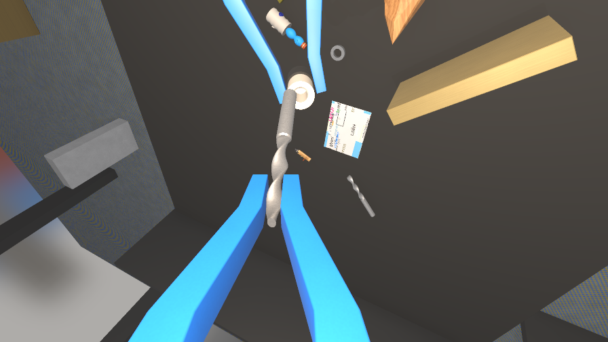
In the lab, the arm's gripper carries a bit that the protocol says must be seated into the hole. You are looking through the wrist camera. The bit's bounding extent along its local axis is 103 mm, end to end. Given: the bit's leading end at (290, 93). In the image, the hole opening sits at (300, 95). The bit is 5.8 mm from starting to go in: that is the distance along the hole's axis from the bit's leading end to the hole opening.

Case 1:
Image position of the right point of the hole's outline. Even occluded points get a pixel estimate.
(307, 95)

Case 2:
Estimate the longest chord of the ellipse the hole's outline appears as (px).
14

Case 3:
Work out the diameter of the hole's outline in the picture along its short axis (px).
14

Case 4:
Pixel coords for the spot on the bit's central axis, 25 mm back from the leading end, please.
(286, 116)

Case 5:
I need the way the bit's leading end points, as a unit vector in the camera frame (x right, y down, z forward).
[0.06, -0.77, 0.63]

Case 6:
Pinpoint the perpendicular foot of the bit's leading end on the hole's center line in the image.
(300, 97)

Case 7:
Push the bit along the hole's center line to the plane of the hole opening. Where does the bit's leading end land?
(290, 91)

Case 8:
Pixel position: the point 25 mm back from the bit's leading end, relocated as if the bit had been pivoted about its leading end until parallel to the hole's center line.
(289, 103)

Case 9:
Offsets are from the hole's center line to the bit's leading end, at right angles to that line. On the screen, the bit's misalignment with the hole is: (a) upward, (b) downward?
(a) upward

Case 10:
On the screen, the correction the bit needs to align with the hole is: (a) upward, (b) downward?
(b) downward

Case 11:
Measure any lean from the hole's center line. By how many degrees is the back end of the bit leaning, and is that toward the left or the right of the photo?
4°, toward the left.

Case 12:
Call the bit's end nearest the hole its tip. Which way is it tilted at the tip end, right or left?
right

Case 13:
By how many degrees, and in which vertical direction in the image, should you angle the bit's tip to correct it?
21° down

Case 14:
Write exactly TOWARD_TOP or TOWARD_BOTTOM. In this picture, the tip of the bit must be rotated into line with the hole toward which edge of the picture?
TOWARD_BOTTOM
